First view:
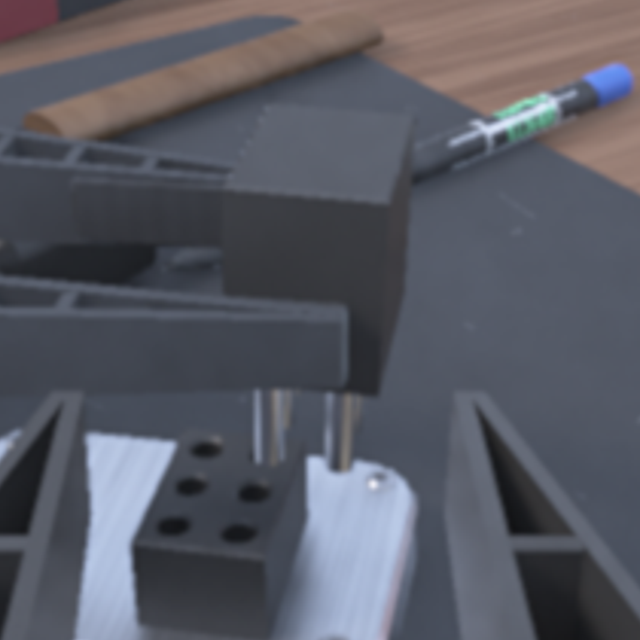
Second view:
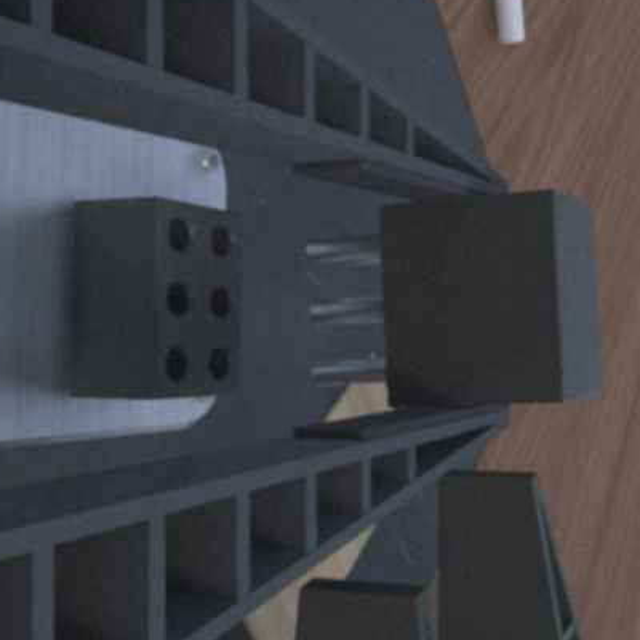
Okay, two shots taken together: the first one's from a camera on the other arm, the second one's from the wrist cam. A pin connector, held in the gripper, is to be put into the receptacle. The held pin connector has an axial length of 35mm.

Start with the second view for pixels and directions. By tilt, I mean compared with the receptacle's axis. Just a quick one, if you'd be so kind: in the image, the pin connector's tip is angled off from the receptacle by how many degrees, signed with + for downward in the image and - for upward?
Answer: +3°
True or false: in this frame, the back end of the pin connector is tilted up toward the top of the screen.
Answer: True
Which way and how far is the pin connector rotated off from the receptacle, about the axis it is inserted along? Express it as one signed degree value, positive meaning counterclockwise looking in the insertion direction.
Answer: +2°
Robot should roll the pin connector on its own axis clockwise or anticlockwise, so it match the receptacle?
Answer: clockwise
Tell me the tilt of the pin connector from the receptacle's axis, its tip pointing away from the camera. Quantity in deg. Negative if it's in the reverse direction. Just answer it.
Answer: -2
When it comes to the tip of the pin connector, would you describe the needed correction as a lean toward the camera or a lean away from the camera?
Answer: Away
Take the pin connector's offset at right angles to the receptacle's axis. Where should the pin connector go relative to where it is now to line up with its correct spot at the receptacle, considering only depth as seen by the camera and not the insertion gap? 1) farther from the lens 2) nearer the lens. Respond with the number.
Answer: 2
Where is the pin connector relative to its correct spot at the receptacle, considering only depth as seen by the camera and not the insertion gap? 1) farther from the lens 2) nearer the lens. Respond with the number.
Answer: 1
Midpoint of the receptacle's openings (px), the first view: (221, 487)
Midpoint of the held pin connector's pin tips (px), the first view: (315, 425)
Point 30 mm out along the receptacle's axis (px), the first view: (210, 273)
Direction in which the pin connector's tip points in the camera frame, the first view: [-0.02, 0.89, 0.45]
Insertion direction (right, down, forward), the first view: [0.03, 0.87, 0.49]
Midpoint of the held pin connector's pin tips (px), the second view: (331, 311)
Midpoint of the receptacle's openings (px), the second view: (202, 300)
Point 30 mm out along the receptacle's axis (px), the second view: (413, 298)
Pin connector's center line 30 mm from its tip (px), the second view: (543, 298)
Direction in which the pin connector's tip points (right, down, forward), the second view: [-0.95, 0.06, 0.30]
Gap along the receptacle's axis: 11 mm
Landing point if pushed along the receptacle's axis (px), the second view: (260, 312)
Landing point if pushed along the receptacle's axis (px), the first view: (316, 503)
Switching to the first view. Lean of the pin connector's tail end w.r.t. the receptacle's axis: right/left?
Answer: Right
